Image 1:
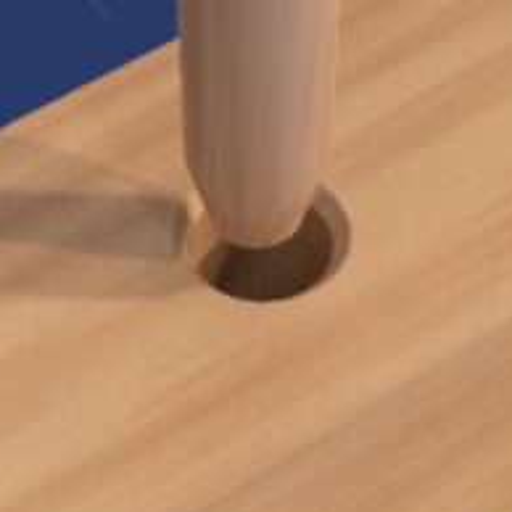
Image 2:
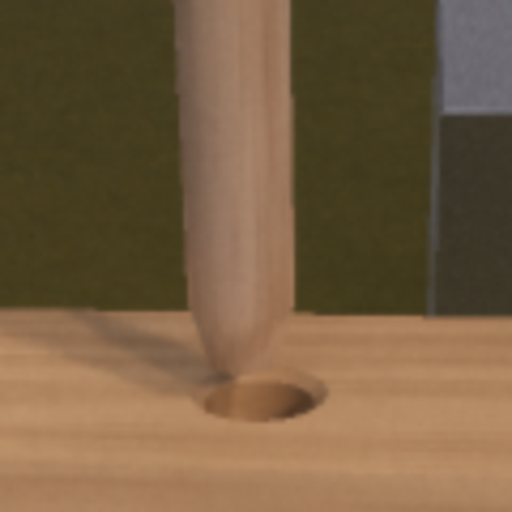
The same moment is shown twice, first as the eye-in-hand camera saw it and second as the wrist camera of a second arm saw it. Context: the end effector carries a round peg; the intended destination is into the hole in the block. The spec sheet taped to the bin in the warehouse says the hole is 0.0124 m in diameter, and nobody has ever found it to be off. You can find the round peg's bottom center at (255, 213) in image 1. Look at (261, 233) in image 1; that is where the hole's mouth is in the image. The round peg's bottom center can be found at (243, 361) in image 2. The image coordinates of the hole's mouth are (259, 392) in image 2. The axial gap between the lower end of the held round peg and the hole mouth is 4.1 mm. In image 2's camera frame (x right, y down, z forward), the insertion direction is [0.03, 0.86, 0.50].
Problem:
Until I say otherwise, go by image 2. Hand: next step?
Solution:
Move the round peg 1.6 mm right and 0.9 mm to the far side. Then guide it straight in.

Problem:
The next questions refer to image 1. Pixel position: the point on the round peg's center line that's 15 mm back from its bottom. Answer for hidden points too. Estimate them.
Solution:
(257, 60)

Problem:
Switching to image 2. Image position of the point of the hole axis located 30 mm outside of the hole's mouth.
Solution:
(254, 123)

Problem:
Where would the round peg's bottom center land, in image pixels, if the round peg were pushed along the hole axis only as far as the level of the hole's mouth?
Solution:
(244, 396)

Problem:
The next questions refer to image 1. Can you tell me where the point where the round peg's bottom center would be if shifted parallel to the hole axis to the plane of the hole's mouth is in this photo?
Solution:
(254, 249)

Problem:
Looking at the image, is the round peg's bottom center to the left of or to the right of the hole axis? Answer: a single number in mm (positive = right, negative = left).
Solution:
-0.5

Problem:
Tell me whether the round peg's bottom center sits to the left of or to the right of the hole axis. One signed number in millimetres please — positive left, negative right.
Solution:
0.5
